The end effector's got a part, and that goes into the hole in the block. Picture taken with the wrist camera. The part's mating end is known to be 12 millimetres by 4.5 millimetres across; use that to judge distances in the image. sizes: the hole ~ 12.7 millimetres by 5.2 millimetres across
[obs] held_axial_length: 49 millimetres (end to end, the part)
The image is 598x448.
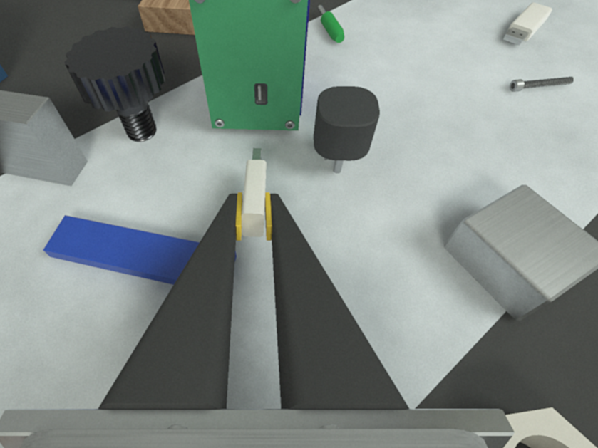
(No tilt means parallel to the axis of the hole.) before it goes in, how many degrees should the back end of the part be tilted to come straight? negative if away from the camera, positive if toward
-9°

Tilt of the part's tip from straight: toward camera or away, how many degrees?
Away, 9°

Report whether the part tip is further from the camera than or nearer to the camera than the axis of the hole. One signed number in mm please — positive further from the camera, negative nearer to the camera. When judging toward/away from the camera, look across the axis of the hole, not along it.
+12.1

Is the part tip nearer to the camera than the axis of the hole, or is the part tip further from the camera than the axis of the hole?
further

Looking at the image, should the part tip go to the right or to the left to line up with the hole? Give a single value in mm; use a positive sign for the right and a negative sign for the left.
-1.6

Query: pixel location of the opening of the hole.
(261, 94)

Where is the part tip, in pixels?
(257, 156)

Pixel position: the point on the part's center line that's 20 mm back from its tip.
(255, 181)

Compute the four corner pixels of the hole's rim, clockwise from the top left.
(256, 84), (265, 85), (265, 103), (256, 103)

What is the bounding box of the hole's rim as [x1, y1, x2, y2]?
[256, 84, 265, 103]

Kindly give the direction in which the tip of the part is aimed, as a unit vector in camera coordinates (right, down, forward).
[0.05, -0.72, 0.69]

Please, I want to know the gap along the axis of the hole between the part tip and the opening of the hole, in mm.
36.1 mm

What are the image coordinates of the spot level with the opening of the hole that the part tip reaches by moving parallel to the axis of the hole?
(261, 111)

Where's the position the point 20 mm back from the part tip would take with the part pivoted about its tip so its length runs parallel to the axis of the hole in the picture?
(253, 186)
